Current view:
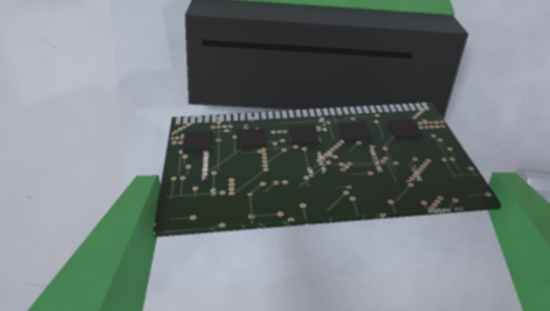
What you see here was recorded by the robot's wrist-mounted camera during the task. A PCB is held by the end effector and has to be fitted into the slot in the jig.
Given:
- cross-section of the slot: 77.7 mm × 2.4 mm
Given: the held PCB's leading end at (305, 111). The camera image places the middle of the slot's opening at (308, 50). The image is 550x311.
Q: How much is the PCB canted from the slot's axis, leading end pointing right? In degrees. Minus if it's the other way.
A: -5
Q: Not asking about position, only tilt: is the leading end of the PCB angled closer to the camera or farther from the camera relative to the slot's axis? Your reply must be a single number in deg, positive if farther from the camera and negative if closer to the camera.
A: -1
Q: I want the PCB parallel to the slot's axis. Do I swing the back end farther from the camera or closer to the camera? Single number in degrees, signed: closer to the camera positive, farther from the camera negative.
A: +1
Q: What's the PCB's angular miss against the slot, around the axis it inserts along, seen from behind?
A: 4 degrees counterclockwise
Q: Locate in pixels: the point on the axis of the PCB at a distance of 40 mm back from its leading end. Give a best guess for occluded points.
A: (329, 205)
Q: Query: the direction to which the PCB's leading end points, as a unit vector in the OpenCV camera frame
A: [-0.12, -0.54, 0.83]
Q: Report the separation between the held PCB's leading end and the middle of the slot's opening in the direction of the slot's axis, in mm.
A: 43.5 mm
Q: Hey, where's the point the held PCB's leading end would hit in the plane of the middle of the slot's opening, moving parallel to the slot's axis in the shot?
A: (300, 49)
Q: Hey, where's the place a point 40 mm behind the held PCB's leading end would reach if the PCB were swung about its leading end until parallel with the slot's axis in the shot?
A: (313, 204)
